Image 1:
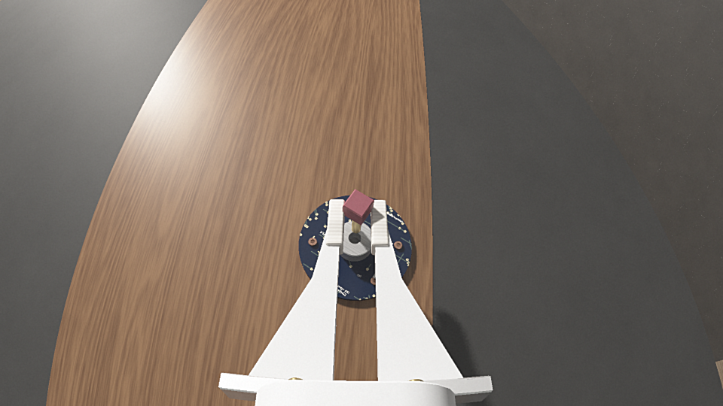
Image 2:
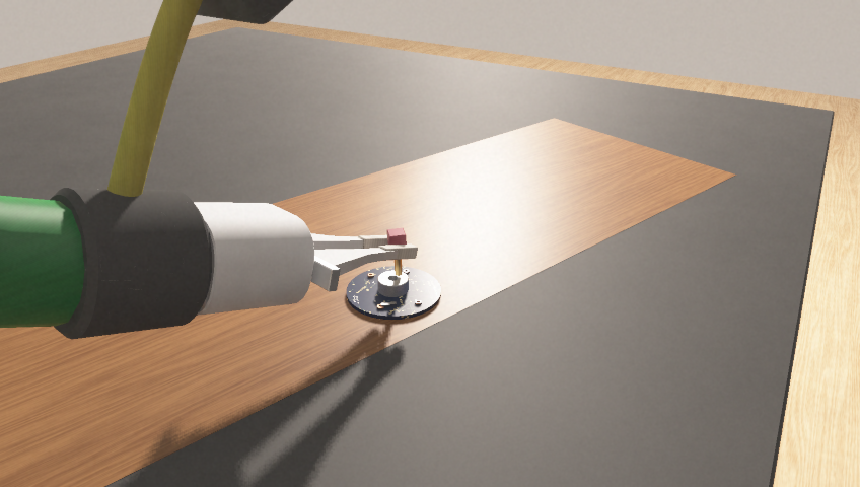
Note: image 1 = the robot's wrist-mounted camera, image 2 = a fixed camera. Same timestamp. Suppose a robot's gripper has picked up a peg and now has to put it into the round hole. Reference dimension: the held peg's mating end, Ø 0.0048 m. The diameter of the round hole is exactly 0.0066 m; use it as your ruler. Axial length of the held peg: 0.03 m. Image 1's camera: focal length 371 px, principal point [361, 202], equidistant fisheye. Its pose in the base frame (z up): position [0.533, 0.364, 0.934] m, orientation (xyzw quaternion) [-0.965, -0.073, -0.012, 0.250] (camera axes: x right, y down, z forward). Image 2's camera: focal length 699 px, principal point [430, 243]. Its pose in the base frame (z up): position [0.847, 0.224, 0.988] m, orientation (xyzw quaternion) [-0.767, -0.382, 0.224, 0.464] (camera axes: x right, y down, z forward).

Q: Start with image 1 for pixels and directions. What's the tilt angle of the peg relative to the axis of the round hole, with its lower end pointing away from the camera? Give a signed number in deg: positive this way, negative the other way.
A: +2

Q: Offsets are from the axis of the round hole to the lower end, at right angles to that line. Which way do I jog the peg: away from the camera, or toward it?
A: toward

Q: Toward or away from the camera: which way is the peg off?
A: Away from the camera

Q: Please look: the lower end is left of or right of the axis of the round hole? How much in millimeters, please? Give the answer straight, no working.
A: right, 0.1 mm

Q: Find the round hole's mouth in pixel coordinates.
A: [354, 237]

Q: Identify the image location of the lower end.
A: [356, 229]

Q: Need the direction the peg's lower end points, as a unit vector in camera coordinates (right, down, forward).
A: [-0.05, 0.45, 0.89]

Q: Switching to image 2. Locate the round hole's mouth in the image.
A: [393, 278]

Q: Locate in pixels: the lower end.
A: [398, 273]

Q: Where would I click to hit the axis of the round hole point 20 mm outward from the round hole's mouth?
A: [392, 250]

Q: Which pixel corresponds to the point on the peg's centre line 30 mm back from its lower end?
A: [396, 232]

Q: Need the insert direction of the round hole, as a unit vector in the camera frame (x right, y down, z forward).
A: [-0.01, 0.88, 0.47]

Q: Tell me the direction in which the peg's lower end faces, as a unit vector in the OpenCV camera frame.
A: [0.02, 0.87, 0.49]

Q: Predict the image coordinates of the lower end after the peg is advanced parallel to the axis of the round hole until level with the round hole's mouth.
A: [398, 275]

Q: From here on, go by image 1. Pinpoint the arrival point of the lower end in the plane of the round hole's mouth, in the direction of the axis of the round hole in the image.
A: [355, 230]

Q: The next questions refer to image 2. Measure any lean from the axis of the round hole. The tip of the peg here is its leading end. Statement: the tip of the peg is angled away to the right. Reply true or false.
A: true

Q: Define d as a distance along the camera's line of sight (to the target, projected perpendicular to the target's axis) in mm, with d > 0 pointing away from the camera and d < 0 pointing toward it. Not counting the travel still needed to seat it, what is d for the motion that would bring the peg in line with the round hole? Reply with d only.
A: -2.6
